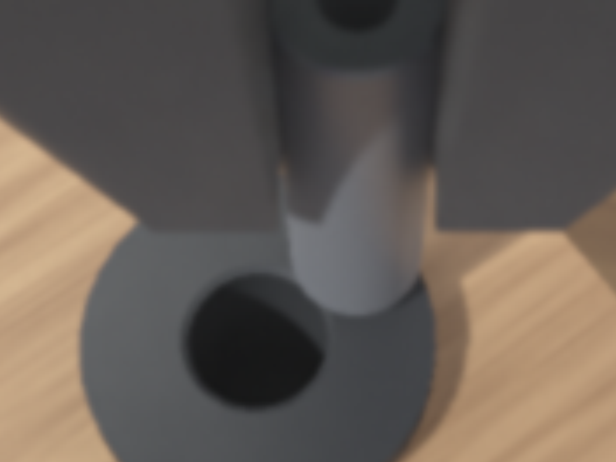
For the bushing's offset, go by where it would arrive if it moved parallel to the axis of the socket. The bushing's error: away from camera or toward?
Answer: Away from the camera.
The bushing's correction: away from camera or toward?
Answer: Toward the camera.
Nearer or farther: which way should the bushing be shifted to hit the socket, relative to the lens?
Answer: Nearer
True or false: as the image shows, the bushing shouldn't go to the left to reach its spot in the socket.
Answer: False
